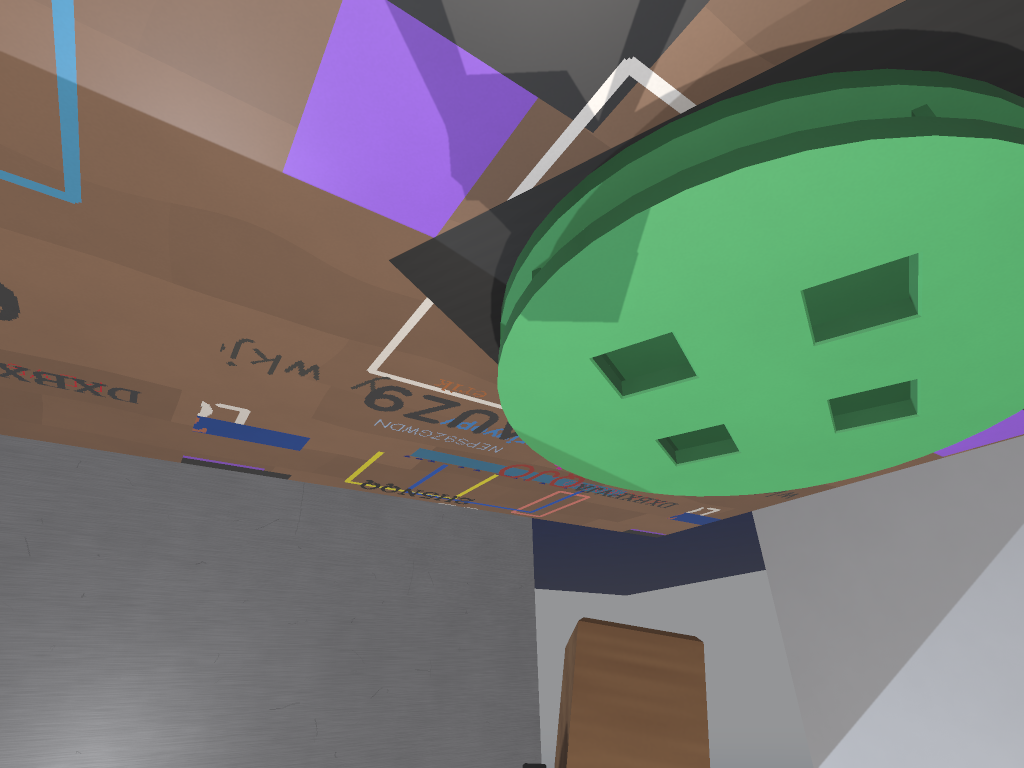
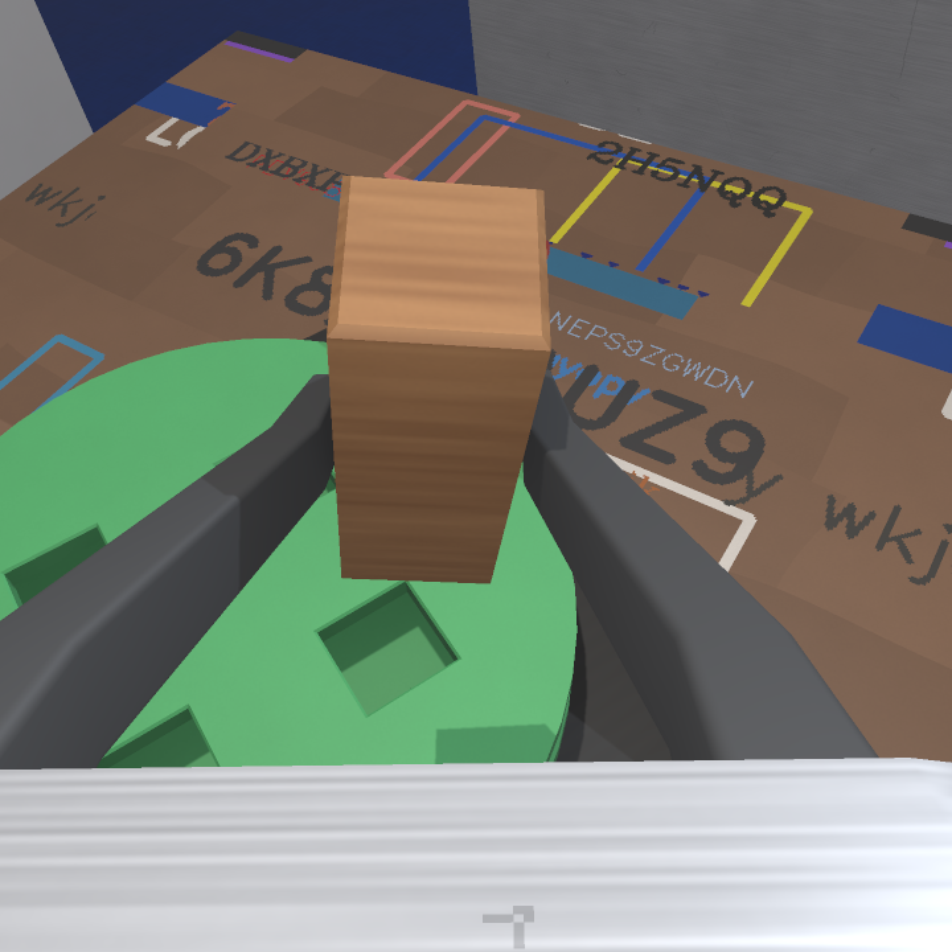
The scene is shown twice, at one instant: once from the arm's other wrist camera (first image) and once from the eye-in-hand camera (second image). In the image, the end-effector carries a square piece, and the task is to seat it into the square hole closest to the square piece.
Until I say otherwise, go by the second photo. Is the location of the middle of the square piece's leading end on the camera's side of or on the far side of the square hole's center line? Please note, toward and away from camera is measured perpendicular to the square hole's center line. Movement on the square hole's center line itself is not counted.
camera's side

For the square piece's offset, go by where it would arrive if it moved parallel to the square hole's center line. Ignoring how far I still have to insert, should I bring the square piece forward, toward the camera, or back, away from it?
I should bring it back.

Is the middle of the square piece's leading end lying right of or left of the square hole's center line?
right

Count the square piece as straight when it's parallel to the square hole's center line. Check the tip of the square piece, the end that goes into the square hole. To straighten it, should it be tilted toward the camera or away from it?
Toward the camera

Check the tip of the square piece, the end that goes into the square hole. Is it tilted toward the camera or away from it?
Away from it

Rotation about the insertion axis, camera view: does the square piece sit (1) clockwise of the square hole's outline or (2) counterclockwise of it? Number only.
1
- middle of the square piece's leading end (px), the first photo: (628,639)
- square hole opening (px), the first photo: (645,368)
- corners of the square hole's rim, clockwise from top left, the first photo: (591,359), (672,333), (697,377), (622,397)
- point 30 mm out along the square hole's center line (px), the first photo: (655,448)
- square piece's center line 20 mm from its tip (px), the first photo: (625,744)
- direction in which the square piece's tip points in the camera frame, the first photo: [0.15, -0.78, 0.60]
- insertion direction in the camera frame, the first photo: [0.03, -0.83, 0.56]
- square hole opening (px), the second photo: (386,644)
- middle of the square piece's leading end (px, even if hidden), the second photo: (418,518)
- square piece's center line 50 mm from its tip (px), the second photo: (433,351)
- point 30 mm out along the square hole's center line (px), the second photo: (372,593)
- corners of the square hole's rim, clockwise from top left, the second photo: (316,631), (404,580), (458,658), (367,714)
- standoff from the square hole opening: 86 mm
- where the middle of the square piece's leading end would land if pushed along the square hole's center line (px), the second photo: (446,690)
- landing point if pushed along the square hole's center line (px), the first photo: (604,342)

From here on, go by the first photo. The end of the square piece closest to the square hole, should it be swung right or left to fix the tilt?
It should be swung left.
